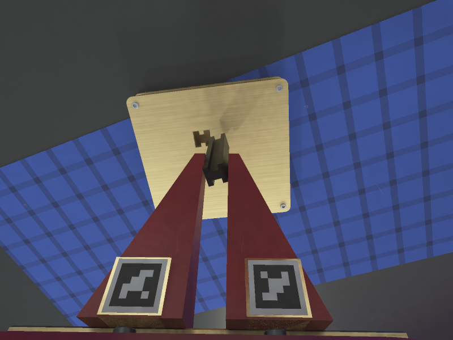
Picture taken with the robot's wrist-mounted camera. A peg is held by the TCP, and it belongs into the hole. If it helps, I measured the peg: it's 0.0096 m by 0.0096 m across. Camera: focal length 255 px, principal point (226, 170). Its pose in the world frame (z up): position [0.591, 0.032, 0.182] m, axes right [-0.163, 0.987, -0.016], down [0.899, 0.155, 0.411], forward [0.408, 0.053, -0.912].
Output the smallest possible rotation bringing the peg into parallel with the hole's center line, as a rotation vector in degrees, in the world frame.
[0, 0, 0]

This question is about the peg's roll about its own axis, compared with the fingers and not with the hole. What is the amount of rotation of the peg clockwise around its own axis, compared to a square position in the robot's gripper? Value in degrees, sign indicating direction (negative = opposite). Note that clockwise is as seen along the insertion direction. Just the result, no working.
-16.4

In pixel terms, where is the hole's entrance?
(202, 138)

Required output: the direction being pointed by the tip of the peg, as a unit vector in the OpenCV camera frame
[0.02, -0.41, 0.91]

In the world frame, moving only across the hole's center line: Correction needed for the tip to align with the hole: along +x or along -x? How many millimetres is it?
+x, 3 mm

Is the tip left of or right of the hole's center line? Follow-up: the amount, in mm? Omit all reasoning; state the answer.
right, 11 mm

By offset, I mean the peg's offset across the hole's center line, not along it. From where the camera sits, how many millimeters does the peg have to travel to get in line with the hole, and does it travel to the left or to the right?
11 mm, to the left

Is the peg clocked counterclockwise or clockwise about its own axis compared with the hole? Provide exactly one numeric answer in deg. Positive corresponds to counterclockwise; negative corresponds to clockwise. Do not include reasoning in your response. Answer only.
+9.7

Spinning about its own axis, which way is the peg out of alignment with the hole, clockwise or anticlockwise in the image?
It's out anticlockwise.

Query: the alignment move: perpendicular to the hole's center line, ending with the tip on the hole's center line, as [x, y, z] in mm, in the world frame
[3.0, -11.6, 0.0]

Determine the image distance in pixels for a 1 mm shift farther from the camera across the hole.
1.4

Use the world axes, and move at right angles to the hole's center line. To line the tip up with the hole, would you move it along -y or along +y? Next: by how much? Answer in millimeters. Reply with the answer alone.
-y, 12 mm

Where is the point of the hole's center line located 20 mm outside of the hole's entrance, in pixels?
(198, 148)

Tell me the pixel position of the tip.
(219, 142)

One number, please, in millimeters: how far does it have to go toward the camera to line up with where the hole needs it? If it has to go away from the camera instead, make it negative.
-4 mm

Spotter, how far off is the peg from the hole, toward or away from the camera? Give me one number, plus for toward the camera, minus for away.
+4 mm

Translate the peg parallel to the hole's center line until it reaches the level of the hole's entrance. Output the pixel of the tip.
(220, 137)

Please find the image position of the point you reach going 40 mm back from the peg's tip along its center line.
(216, 167)

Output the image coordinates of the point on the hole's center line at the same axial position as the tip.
(200, 143)

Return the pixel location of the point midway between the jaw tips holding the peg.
(217, 159)

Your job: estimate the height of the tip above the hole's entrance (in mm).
10 mm

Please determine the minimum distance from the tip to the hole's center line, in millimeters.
12 mm
